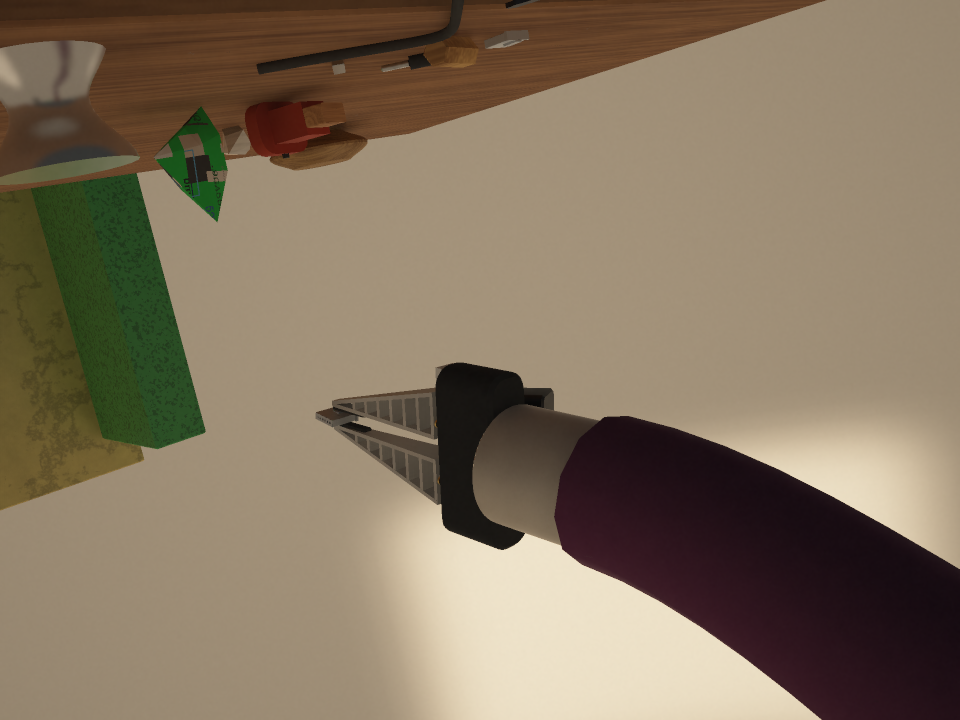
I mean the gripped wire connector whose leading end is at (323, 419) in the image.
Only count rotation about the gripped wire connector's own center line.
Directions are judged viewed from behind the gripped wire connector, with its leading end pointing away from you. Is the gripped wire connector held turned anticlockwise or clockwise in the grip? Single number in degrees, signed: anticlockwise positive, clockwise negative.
8
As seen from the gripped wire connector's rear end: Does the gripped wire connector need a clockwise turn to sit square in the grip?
Yes
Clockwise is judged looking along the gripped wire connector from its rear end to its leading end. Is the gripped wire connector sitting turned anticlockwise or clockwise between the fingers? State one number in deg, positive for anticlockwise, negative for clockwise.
8
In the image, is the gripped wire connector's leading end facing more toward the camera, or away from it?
Toward
